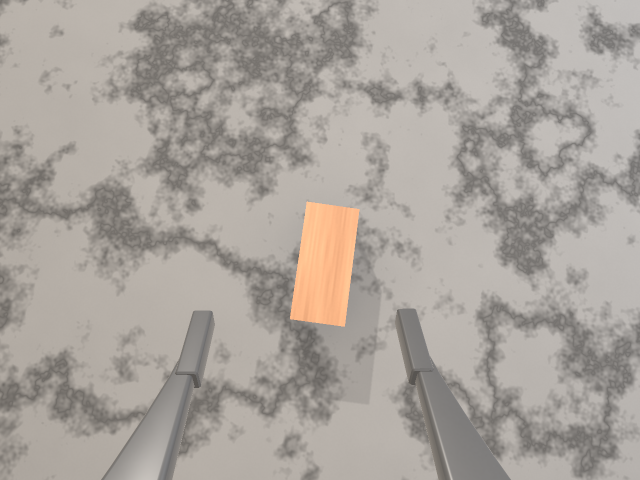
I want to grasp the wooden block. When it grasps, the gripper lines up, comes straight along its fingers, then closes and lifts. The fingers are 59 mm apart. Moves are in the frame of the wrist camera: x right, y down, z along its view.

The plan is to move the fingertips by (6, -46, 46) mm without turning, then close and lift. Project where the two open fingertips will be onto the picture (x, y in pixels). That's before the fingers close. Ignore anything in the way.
(255, 191) and (391, 191)

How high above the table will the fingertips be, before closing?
21 mm

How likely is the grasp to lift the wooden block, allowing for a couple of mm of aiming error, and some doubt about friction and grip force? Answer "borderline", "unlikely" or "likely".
borderline

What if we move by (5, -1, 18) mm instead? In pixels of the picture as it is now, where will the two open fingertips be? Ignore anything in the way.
(240, 305) and (401, 304)
